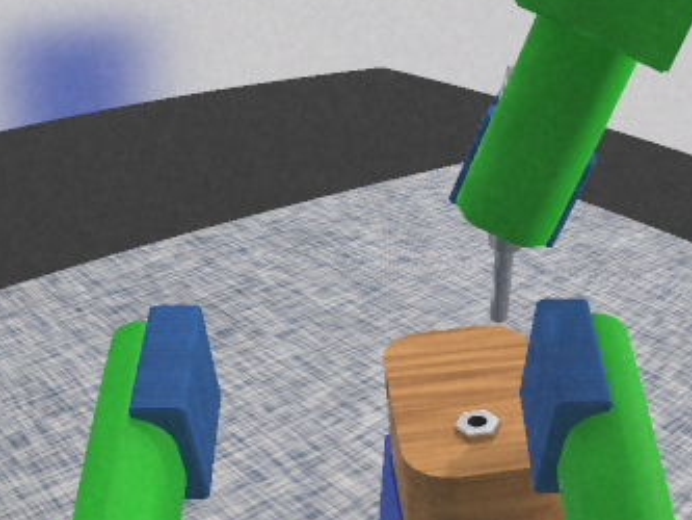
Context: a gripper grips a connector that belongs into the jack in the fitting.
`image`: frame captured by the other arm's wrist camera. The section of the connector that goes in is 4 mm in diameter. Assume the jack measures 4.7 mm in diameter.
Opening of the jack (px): [477, 421]
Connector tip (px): [498, 319]
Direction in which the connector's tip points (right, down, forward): [-0.01, 0.82, 0.57]
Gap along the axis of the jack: 25.6 mm
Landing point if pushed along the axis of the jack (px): [499, 417]
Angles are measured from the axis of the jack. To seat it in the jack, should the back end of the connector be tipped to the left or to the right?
left
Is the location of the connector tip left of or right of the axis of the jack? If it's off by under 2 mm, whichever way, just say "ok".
Right
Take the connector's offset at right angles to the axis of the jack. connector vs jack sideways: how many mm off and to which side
5.2 mm, right
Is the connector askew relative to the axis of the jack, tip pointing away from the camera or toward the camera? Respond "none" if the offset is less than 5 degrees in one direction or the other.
none
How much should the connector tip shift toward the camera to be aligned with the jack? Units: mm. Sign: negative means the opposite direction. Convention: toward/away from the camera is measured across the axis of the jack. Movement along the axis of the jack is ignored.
1.5
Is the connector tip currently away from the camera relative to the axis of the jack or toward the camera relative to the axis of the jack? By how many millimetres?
Away, 1.5 mm
